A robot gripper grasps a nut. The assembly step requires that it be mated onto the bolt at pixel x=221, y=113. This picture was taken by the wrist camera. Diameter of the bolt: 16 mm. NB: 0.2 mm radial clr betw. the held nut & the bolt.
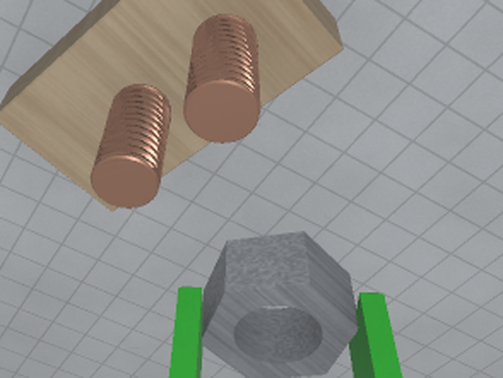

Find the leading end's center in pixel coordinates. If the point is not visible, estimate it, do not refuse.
(275, 281)

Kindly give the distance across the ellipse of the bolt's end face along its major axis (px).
71 px

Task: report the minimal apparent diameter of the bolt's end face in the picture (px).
60 px

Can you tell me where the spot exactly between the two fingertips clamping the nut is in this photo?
(277, 313)

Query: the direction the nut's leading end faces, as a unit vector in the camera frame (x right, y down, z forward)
[0.06, -0.59, 0.81]

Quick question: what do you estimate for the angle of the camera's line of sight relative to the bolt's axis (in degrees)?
33°

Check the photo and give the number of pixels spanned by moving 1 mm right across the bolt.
4.9

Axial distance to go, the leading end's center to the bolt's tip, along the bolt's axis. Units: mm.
20 mm

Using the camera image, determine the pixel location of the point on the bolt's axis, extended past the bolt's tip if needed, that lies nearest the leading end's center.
(218, 177)

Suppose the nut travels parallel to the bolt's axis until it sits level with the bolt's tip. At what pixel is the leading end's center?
(271, 213)

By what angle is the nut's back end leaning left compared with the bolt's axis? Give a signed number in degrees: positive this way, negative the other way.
0

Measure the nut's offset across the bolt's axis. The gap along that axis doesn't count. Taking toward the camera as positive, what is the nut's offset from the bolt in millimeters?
-27 mm

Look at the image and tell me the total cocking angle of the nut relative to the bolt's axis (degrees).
2°
